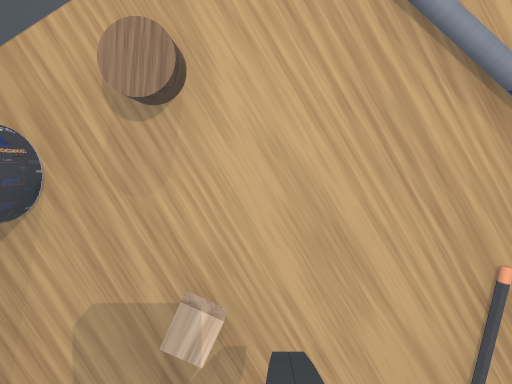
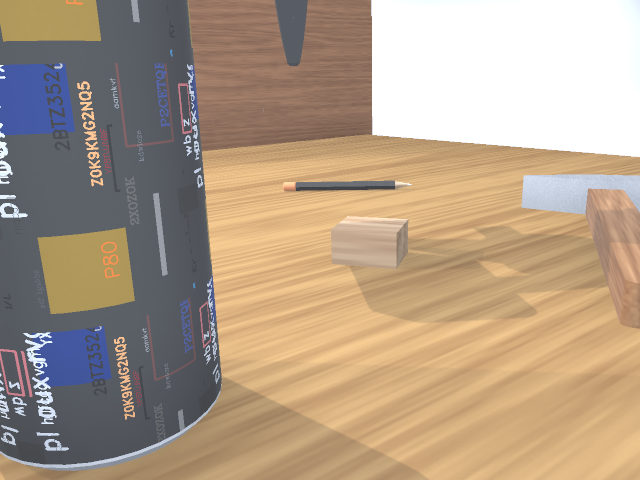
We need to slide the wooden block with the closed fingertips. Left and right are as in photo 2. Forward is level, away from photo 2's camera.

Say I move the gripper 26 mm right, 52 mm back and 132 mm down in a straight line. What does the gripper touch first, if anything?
The wooden block
